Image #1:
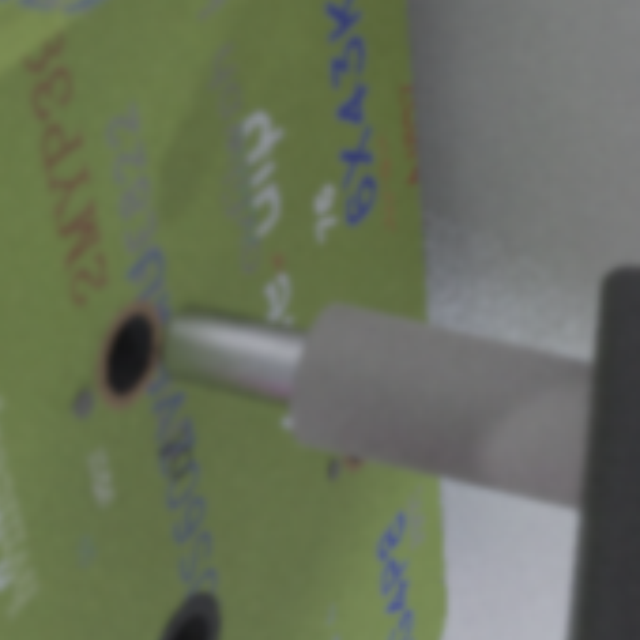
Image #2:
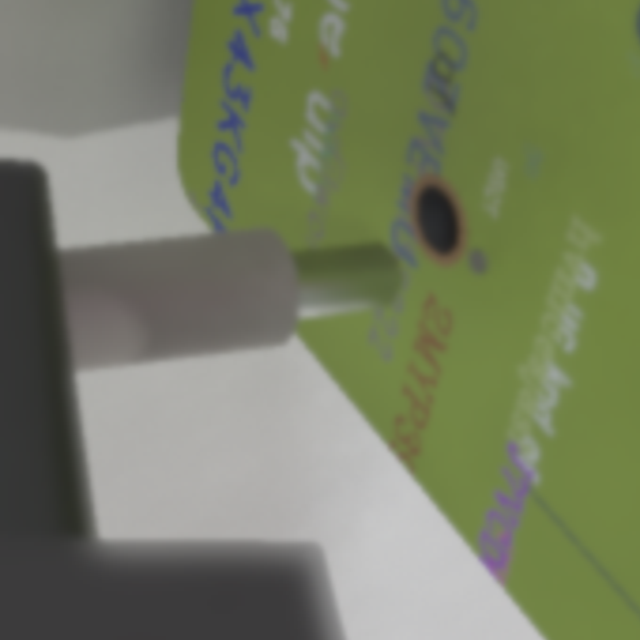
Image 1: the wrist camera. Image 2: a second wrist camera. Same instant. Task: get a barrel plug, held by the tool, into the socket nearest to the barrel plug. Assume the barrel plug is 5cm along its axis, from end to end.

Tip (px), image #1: (171, 338)
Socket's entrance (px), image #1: (130, 354)
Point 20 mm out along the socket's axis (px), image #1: (383, 419)
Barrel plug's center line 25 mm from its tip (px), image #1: (517, 420)
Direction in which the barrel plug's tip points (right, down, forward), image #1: [-0.96, -0.21, 0.16]
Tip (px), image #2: (390, 273)
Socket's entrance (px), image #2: (437, 220)
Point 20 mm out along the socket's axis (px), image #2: (226, 267)
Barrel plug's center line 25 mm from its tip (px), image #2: (111, 305)
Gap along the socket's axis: 4.8 mm
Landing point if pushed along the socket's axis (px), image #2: (438, 262)
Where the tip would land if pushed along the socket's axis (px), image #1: (112, 324)
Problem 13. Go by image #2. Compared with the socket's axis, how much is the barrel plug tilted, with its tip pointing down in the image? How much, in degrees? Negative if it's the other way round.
+6
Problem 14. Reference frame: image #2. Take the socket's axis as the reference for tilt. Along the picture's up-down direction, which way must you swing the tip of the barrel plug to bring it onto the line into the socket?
Upward
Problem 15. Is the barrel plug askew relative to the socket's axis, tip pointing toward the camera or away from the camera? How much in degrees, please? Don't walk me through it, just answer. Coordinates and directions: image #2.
Toward, 1°
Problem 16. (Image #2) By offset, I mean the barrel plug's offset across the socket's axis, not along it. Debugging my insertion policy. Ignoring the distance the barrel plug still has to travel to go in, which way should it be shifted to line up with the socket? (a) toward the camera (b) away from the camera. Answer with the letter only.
a
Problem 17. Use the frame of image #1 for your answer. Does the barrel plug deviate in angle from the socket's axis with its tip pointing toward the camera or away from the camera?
Toward
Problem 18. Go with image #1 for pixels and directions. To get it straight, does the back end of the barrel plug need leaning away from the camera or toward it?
Toward the camera
